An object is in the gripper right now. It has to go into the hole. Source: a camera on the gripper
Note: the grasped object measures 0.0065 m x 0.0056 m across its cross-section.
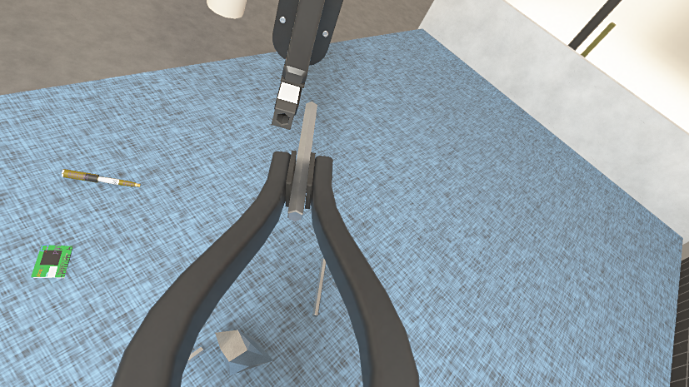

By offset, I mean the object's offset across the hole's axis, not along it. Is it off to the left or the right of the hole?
right

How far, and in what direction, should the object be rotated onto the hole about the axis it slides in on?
10 degrees clockwise

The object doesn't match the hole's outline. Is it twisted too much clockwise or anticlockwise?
anticlockwise

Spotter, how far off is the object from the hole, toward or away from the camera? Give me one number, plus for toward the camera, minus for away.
+12.1 mm

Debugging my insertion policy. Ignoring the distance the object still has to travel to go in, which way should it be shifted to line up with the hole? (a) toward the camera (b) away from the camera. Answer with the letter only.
b

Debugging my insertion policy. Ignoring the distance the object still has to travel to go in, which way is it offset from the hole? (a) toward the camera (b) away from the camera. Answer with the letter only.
a
